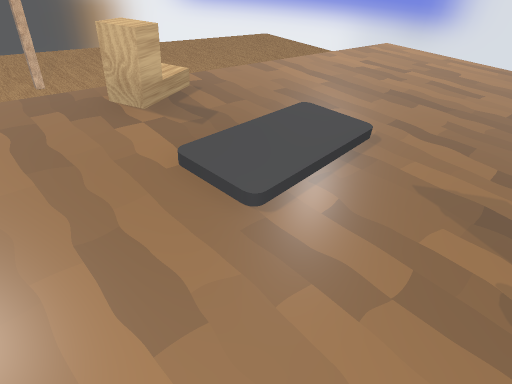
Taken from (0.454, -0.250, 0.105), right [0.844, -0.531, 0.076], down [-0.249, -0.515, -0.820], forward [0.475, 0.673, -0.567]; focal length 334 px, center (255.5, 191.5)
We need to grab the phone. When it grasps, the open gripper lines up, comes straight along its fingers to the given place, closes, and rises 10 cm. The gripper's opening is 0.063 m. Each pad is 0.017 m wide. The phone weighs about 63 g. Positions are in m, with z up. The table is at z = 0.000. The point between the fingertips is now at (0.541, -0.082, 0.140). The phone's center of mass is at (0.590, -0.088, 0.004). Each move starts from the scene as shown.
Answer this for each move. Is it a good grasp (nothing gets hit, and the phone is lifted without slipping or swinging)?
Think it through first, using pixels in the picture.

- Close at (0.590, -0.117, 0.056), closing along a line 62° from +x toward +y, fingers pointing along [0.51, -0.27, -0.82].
Open fingertips: (317, 62) and (347, 96)
Their height above the table: 0.056 m
Way in: clear.
Between the pads: nothing. They close 0.052 m short of it.
Answer: No.

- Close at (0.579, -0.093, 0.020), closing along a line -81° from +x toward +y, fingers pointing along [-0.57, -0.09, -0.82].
Open fingertips: (249, 109) and (319, 143)
Their height above the table: 0.020 m
Way in: clear.
Between the pads: nothing. They close 0.008 m short of it.
Answer: No.
